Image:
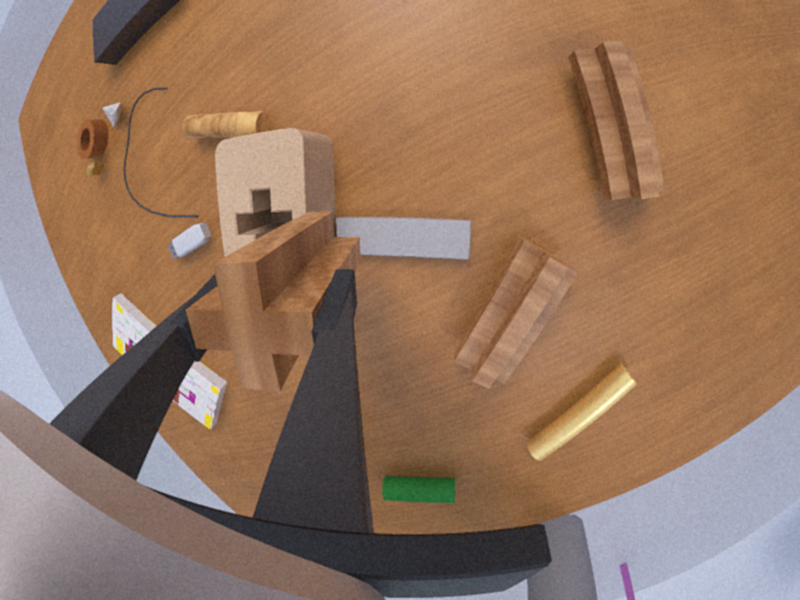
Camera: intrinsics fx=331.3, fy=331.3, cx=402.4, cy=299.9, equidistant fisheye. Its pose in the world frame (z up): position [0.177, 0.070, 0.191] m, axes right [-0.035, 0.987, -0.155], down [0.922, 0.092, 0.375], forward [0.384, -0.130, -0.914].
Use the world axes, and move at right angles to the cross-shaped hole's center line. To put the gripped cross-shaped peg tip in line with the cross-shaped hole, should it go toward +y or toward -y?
-y
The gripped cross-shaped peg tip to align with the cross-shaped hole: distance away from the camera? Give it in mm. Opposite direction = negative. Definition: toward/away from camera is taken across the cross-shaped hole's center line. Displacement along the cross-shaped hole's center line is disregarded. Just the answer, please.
32.0
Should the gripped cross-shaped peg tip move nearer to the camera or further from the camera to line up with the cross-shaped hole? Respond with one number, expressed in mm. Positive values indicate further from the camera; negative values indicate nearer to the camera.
32.0
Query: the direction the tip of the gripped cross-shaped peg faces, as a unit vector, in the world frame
[-0.01, -0.14, -0.99]
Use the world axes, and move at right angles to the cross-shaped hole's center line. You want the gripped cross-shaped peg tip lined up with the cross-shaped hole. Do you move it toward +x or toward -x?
-x
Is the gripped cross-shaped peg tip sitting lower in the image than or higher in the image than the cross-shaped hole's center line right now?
Lower
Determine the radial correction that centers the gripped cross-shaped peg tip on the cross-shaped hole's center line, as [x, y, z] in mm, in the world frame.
[-10.0, -38.7, 0.0]
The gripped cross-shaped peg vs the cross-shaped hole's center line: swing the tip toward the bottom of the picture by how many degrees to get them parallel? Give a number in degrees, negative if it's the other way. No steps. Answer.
3
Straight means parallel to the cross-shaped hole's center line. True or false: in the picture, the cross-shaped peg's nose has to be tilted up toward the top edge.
False
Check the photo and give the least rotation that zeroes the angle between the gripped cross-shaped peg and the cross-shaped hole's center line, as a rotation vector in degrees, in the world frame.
[8, 0, 0]
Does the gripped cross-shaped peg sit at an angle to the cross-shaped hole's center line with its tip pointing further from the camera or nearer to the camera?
Further
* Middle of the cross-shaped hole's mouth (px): (262, 223)
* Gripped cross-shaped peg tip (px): (322, 249)
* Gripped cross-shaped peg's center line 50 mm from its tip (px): (286, 287)
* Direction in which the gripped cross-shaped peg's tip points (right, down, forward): [0.01, -0.39, 0.92]
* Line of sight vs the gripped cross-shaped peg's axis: 20°
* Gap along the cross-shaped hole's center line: 9.6 mm
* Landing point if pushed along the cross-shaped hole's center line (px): (329, 244)
